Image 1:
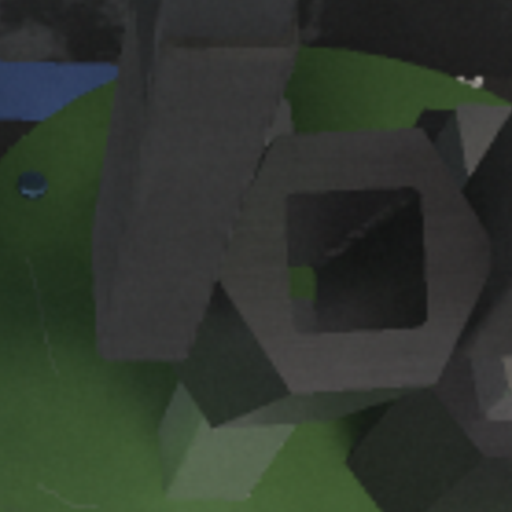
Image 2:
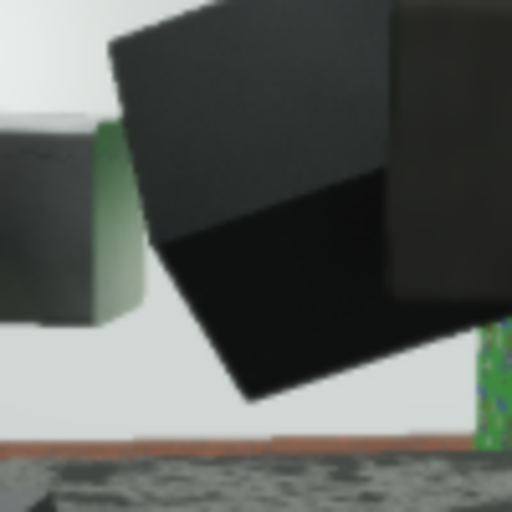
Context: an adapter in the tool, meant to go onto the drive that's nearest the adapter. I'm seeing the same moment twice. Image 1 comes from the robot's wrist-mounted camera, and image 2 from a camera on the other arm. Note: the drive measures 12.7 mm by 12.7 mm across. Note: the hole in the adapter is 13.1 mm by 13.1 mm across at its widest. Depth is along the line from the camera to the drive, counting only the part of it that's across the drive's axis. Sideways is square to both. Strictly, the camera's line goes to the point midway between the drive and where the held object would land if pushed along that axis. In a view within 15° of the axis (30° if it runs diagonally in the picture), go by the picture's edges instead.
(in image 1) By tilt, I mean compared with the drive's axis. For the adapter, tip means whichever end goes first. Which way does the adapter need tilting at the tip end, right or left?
Right

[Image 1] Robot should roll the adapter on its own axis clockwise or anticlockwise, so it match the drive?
clockwise

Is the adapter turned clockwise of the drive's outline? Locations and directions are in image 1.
No.

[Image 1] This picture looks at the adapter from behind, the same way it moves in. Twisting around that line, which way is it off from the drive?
Counterclockwise.

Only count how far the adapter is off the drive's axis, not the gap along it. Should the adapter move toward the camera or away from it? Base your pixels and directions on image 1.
away

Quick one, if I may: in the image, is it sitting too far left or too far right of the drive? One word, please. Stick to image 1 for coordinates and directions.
left

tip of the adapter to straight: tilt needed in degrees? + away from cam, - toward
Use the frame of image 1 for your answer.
-17.9°

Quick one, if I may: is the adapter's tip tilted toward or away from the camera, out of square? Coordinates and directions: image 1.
Away
